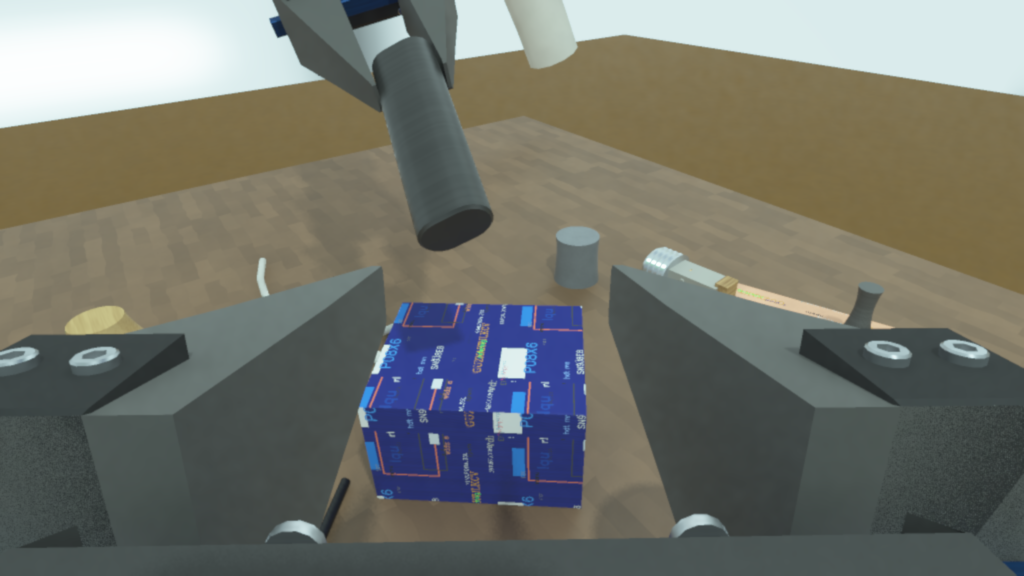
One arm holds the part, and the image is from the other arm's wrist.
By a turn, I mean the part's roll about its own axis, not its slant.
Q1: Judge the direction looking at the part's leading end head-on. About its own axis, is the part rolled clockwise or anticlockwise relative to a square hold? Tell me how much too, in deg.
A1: 18° anticlockwise
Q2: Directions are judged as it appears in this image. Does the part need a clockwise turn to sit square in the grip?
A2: Yes
